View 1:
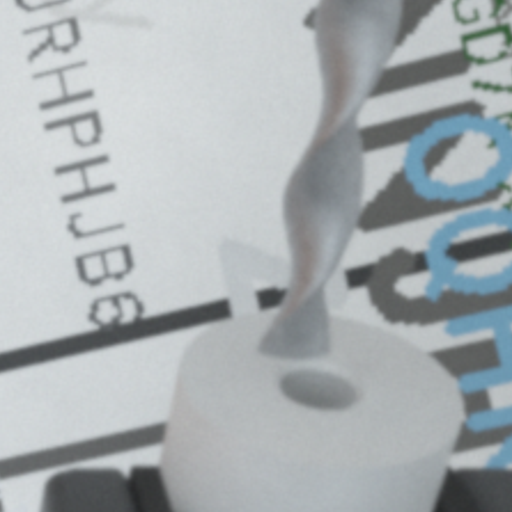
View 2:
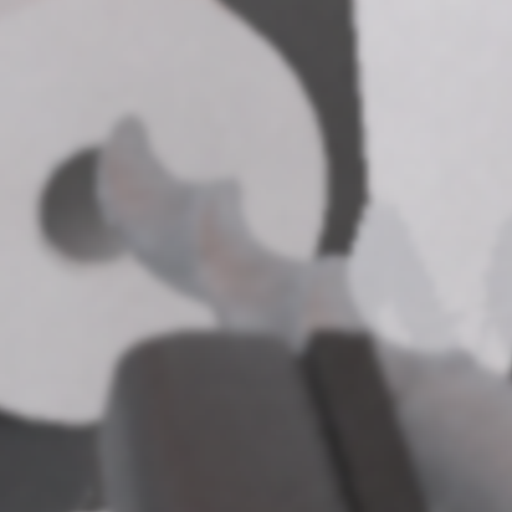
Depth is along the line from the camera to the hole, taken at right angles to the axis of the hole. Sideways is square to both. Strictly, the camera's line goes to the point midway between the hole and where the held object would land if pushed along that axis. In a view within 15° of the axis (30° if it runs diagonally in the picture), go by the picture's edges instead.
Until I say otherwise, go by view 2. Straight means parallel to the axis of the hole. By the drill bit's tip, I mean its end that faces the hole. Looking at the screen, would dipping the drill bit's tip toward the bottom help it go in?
No
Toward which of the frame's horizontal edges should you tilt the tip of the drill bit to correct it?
Toward the top edge
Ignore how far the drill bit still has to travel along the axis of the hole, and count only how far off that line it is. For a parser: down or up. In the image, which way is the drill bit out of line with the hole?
up
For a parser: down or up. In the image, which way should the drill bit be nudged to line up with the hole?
down
